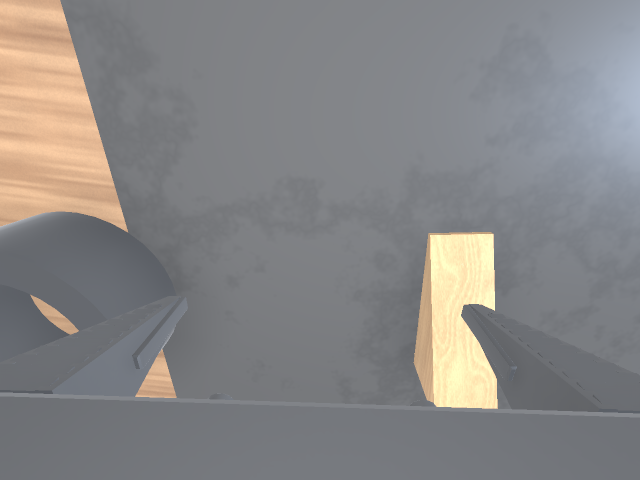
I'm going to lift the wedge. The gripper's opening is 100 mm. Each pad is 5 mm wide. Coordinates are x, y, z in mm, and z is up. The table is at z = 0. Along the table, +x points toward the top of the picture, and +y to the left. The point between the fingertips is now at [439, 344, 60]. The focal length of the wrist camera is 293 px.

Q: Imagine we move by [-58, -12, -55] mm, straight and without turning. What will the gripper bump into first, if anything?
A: The wedge

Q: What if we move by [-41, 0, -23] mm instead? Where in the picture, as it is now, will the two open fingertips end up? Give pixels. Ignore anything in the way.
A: [222, 345] and [426, 352]

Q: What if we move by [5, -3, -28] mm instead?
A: [219, 258] and [443, 263]

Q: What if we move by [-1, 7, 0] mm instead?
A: [169, 304] and [441, 312]

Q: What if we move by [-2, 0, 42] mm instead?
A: [112, 409] and [535, 423]
